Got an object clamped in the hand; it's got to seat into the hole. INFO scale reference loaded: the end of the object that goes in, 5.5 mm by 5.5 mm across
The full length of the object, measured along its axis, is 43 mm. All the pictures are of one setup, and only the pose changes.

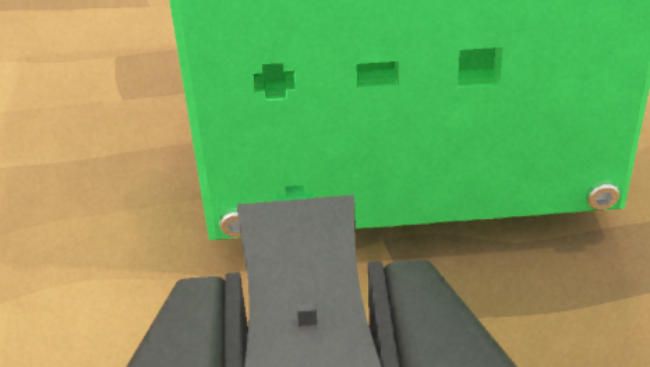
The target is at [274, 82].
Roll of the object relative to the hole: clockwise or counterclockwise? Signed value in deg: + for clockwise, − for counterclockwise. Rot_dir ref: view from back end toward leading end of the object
0

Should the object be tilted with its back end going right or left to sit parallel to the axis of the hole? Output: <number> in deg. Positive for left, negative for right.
+1

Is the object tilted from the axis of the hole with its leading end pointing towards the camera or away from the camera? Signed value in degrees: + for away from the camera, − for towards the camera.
+4

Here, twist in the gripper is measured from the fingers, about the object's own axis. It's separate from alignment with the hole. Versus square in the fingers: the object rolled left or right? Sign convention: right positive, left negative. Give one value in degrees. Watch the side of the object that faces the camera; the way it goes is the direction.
0

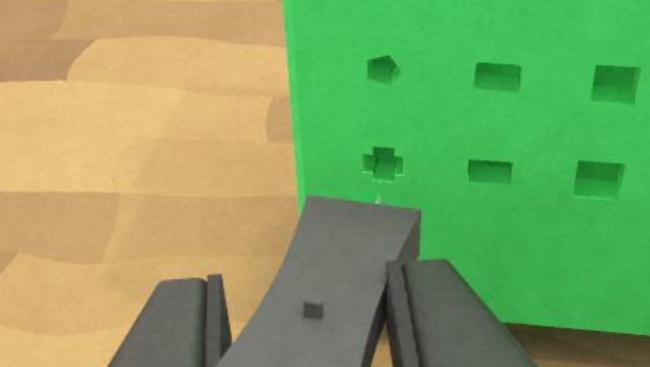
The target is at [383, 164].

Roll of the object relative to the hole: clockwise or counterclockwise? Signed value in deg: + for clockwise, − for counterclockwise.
0

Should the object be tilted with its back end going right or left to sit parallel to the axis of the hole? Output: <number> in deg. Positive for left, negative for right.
-6

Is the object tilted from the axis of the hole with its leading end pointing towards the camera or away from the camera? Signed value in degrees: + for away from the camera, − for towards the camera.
+4

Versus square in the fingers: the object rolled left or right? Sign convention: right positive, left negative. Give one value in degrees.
+2

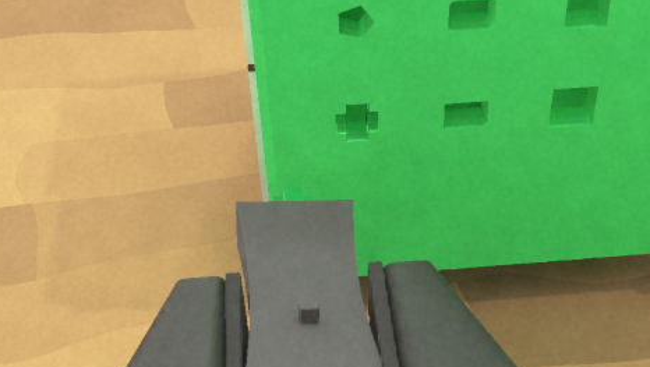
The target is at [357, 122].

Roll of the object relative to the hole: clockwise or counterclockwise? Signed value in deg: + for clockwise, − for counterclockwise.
+5

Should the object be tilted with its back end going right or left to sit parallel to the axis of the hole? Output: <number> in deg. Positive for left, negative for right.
+2

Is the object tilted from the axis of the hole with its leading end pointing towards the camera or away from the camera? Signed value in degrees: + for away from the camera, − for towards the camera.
+5

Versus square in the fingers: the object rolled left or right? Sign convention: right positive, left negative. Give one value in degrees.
+5

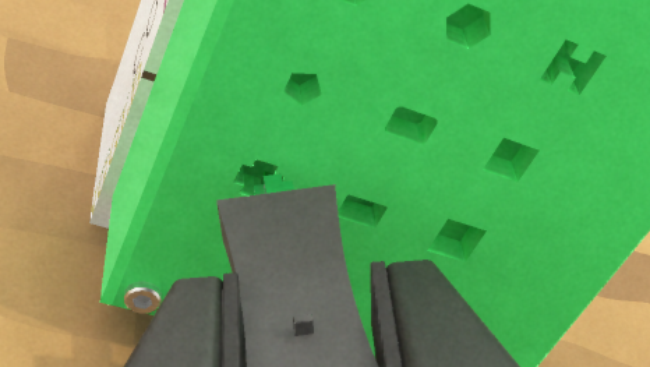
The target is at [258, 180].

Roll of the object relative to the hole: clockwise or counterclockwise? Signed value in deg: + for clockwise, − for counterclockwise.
-26

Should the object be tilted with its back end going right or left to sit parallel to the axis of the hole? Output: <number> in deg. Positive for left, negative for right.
+5

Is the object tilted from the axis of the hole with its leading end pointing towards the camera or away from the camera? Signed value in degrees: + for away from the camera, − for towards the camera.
-2

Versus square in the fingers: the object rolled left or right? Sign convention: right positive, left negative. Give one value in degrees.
0

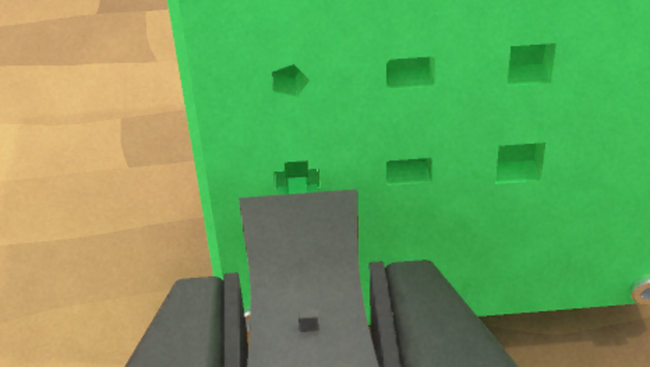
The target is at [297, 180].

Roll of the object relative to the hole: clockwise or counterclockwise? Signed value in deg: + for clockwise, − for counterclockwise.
0

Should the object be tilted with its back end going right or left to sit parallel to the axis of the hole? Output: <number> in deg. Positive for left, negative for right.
0

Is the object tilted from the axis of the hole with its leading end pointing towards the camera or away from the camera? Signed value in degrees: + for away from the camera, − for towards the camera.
0

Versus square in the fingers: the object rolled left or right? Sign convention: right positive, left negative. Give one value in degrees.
0

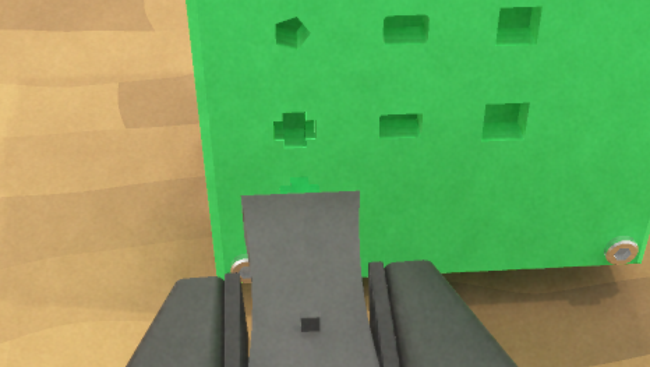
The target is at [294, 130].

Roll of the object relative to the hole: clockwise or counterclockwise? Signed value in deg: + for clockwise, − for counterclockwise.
0

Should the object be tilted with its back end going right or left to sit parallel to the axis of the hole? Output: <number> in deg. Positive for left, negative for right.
0

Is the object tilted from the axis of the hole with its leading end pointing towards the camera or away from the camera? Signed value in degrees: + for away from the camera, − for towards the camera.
0

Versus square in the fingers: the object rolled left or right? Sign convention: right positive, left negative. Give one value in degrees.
+2

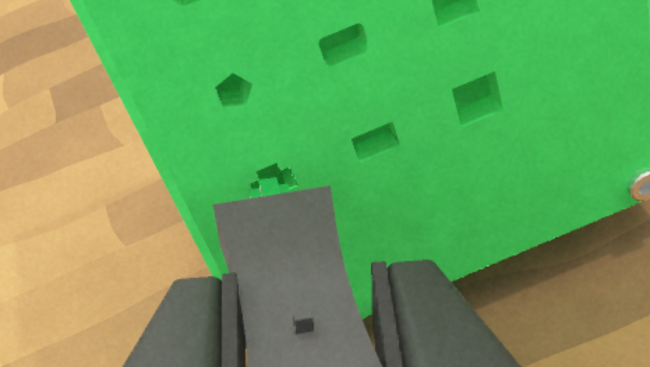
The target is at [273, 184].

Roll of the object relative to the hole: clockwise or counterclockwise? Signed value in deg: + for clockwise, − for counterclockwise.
+13

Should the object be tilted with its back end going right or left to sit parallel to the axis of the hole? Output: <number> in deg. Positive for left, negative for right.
-5

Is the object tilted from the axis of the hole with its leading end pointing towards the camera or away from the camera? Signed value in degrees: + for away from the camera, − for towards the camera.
-5

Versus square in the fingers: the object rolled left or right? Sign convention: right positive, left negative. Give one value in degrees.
-1

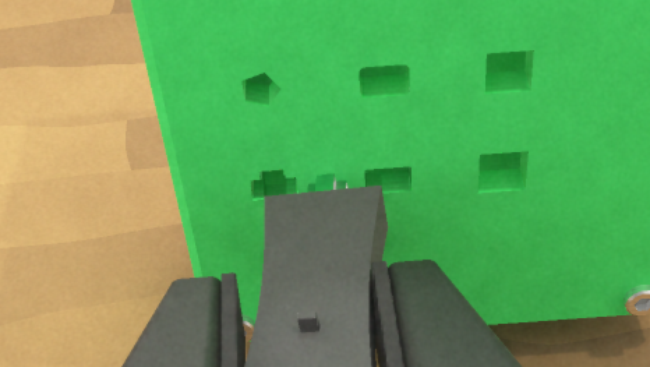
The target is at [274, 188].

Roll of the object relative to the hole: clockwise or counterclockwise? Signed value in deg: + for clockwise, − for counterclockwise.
-6

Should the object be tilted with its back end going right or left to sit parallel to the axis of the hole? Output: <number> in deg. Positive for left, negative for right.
-5

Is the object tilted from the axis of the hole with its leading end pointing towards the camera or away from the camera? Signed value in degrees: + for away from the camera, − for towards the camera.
-1

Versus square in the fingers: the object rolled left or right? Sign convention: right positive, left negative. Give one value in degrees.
-7
